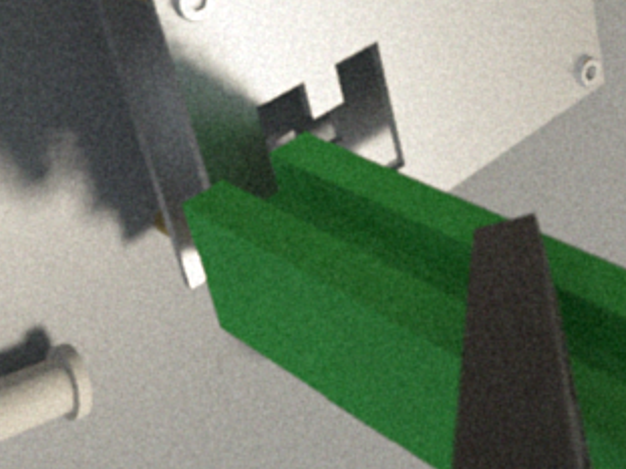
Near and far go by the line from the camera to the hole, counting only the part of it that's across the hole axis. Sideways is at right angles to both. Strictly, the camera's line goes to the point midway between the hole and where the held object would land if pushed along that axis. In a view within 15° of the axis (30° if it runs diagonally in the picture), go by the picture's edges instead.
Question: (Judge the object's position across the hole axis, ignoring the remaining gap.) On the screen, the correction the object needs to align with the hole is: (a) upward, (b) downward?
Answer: (a) upward

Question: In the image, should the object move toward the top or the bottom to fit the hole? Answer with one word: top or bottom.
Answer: top

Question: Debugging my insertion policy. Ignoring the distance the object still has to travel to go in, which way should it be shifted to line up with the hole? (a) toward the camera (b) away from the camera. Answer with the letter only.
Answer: b

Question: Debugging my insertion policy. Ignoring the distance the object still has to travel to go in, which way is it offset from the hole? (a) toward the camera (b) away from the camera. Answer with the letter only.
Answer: a

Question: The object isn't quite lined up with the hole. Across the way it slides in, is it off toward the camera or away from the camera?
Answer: toward
